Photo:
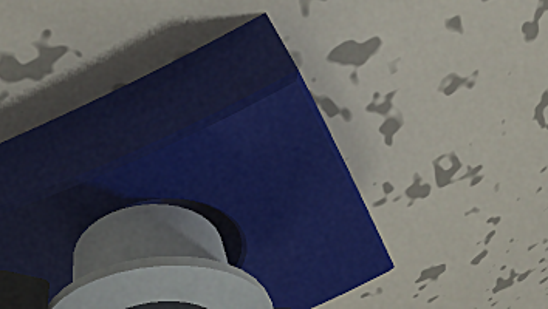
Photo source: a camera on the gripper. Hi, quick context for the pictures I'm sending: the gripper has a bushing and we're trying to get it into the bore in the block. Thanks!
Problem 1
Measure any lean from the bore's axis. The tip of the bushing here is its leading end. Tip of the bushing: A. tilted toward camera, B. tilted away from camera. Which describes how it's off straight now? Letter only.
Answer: B

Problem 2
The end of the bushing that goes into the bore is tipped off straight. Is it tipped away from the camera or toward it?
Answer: away

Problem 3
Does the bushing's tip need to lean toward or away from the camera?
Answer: It needs to lean toward the camera.

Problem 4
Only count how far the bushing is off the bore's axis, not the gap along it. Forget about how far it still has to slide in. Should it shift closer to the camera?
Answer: No

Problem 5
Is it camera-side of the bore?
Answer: Yes.

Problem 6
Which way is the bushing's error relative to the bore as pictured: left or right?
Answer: Left

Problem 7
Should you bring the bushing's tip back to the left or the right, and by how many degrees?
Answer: The right, 3°
